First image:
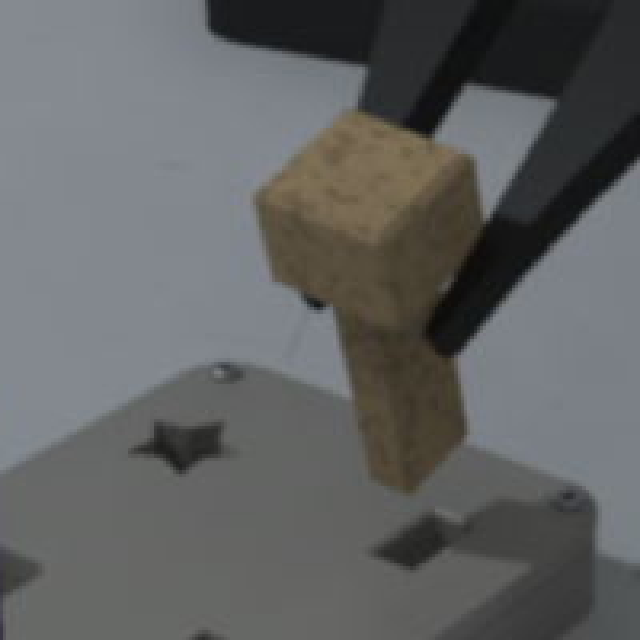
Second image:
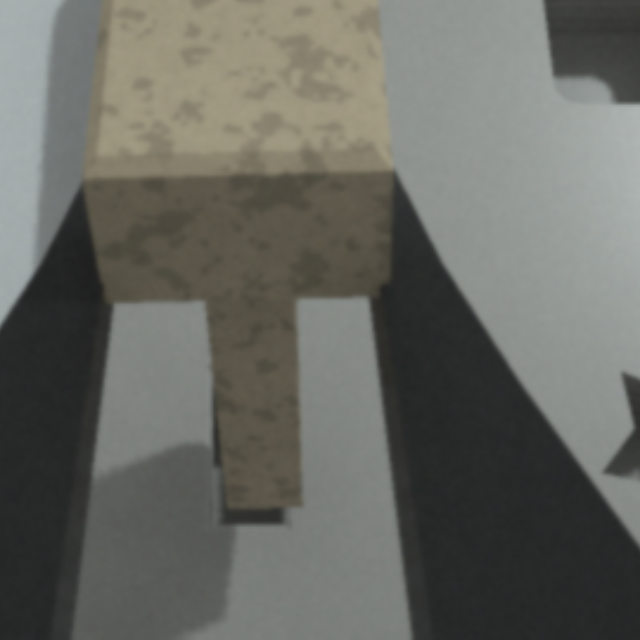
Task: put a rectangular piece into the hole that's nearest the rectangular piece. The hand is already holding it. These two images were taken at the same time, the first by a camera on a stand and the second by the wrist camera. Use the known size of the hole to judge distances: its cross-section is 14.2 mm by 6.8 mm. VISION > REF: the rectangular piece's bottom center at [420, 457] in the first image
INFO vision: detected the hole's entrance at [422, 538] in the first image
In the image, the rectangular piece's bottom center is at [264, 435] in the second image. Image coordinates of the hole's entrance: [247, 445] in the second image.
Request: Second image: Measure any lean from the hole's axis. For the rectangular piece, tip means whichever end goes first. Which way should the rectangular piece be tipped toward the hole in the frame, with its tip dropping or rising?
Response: rising
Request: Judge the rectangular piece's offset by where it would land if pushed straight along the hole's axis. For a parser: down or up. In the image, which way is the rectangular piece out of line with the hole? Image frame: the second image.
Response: down
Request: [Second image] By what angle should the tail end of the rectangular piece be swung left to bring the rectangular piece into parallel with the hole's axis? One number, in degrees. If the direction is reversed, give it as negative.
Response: -3
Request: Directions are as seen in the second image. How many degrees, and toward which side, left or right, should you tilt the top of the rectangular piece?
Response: 3 degrees, right
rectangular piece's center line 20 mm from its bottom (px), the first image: [398, 346]
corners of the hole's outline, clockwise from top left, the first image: [371, 551], [433, 509], [473, 524], [411, 567]
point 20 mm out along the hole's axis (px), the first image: [420, 407]
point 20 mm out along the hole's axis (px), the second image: [247, 387]
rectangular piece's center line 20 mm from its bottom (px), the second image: [255, 303]
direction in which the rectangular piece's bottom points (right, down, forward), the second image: [0.05, 0.74, 0.67]
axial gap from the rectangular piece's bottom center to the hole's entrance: 11.1 mm
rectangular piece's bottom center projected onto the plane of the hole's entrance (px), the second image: [263, 464]
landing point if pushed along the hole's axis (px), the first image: [421, 529]
